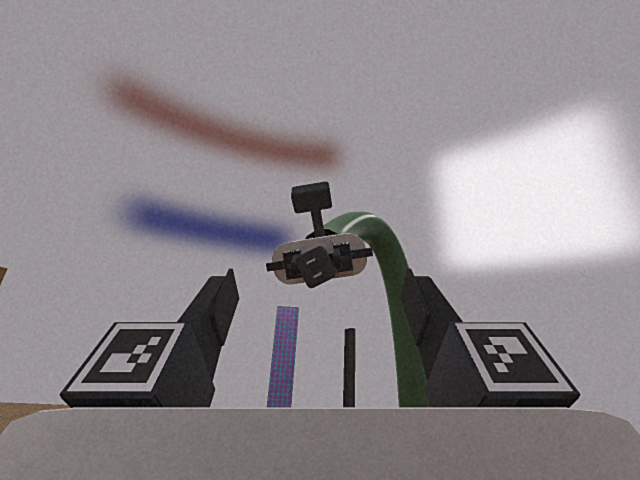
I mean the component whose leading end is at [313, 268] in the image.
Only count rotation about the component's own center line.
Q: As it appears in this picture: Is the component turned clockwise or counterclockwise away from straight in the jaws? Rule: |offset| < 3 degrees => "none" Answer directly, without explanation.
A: Counterclockwise
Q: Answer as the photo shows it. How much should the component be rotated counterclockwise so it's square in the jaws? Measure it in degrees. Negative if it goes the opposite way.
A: -18
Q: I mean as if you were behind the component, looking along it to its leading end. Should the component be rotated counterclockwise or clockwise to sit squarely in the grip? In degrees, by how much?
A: 18 degrees counterclockwise
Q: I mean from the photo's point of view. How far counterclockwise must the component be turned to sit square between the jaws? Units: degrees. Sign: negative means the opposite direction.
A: -18
